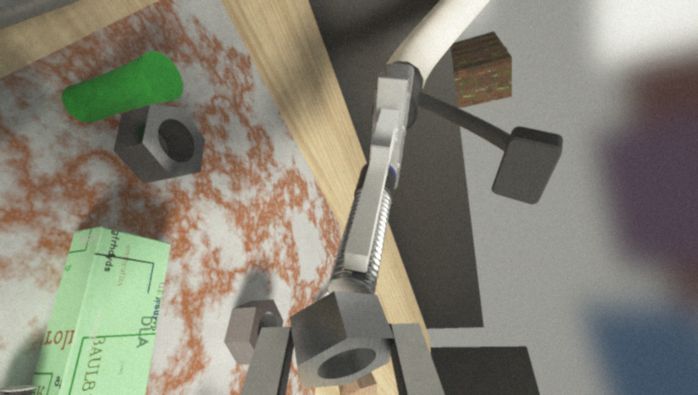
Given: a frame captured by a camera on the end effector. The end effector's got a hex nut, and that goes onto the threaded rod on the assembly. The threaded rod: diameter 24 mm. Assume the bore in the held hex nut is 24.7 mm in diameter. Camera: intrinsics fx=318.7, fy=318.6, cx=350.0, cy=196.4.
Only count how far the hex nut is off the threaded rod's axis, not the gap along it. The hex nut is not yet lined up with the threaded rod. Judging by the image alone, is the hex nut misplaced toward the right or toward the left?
Toward the left
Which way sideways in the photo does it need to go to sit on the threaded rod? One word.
right
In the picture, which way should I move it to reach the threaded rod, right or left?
right
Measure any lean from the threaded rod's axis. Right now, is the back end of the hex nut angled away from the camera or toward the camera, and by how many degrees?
Toward the camera, 5 degrees
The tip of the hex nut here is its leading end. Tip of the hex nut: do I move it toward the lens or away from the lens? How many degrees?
Toward the lens, 5°
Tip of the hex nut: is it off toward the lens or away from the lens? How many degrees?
Away from the lens, 5°
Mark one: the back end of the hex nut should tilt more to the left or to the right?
left
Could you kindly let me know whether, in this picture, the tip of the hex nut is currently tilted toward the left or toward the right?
The tip is tilted toward the left.
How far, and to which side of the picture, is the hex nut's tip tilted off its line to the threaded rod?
27° to the left
